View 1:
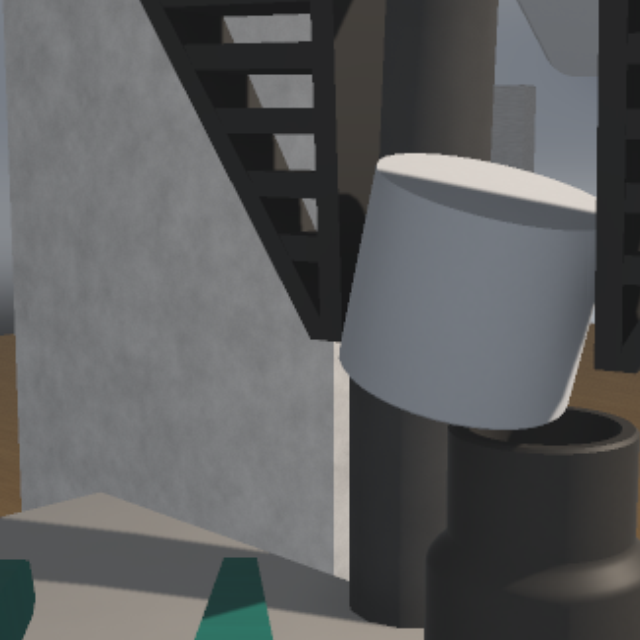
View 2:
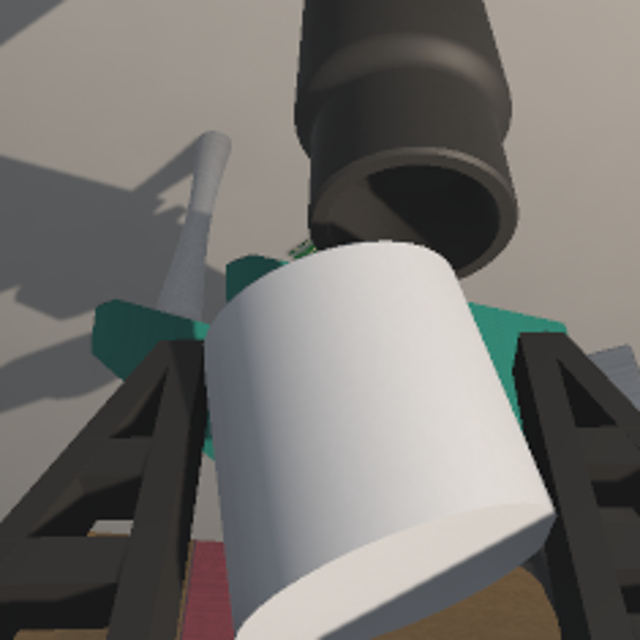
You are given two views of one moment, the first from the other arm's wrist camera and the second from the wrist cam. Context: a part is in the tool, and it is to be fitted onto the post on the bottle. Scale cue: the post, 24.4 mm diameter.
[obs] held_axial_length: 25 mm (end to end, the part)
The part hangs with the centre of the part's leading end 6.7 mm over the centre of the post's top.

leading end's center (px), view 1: (453, 376)
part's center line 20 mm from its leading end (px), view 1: (489, 225)
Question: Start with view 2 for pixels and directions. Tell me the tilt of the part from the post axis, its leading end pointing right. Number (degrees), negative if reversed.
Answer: -15
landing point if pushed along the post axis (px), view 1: (452, 428)
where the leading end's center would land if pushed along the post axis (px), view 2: (334, 269)
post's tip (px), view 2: (413, 226)
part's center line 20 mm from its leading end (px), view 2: (388, 525)
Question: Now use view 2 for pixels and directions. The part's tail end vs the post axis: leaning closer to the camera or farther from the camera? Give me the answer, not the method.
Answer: farther
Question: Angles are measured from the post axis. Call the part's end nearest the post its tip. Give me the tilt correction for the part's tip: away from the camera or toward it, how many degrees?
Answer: Away from the camera, 5°
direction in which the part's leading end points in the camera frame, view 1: [-0.21, 0.92, 0.32]
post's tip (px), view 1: (543, 425)
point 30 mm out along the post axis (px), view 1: (549, 189)
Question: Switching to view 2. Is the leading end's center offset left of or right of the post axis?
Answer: left
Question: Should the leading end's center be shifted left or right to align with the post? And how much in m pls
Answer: right, 0.009 m
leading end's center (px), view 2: (334, 320)
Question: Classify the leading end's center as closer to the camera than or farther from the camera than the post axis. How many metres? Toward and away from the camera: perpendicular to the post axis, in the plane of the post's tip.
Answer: farther, 0.007 m
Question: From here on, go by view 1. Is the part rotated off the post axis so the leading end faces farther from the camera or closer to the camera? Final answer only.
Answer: farther
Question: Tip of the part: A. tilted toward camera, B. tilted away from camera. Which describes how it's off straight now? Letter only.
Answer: B
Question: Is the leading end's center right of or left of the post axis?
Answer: left
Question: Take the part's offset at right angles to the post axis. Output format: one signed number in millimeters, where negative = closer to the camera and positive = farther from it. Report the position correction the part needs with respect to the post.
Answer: 3
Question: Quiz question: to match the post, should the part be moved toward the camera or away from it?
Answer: Away from it
